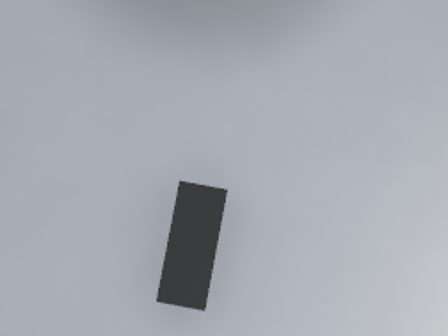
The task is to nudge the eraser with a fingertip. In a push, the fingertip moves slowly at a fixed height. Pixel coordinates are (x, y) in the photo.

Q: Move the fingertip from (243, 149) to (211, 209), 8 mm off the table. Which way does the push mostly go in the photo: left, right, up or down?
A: down

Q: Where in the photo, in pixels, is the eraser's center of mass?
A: (192, 246)

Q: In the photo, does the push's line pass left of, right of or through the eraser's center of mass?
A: Through it

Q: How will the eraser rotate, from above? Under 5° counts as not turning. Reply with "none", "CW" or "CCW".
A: none
